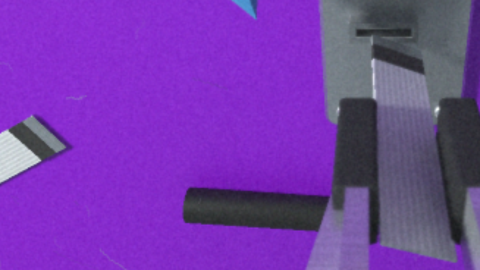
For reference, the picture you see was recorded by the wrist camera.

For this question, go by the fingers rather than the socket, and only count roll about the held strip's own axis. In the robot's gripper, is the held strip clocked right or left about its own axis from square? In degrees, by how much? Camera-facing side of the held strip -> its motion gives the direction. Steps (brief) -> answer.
Across its leading end, its midline runs from (371, 36) to (420, 52)
Square in the fingers, that would run from (369, 44) to (422, 44)
So it's rolled about 22° right
Final answer: Right, 22 degrees
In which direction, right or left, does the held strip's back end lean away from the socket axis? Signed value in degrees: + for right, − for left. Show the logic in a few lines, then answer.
Leading end at (396, 44)
50 mm back along its center line: (414, 206)
If it were straight, that would be at (409, 185)
The difference has a component of 3.5 px right
At about 6.33 px/mm, that's 3.5 / 6.33 = 0.6 mm
Its back end leans asin(0.6 / 50) = 1° that way, so its leading end points left
Final answer: +1
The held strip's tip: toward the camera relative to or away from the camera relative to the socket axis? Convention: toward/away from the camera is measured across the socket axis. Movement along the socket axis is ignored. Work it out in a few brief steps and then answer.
Leading end at (396, 44), socket at (383, 33)
Gap along the axis ≈ 2.4 mm
Pushed straight in, it lands at (395, 39)
Its miss has a component of 7.6 px away from the camera
Scale that way ≈ 3.84 px/mm
Offset = 7.6 / 3.84 = 2.0 mm
Final answer: Away
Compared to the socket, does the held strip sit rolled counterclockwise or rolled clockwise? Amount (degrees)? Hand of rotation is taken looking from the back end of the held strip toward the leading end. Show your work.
Across its leading end, its midline runs from (371, 36) to (420, 52)
Matched to the socket, that would run from (369, 44) to (422, 44)
So it's rolled about 22° clockwise
Final answer: Clockwise, 22 degrees
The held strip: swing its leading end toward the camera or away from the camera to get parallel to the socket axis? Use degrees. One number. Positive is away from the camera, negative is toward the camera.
+6
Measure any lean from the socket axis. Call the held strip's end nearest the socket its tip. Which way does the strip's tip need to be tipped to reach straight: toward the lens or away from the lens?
Away from the lens, by 6°.
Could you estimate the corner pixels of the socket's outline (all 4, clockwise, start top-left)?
(355, 29), (411, 29), (411, 37), (355, 37)
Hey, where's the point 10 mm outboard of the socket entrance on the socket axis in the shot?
(384, 52)
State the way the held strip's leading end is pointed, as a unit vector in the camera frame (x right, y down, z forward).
[-0.02, -0.62, 0.78]
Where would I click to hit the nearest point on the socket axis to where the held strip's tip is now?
(383, 37)
